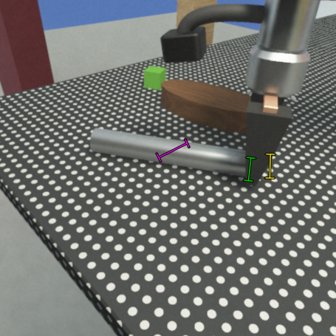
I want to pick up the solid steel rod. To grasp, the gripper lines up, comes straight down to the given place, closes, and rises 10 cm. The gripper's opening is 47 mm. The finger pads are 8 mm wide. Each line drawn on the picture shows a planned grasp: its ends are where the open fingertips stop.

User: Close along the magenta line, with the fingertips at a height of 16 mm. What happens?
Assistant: It slips out of the fingers as they lift.
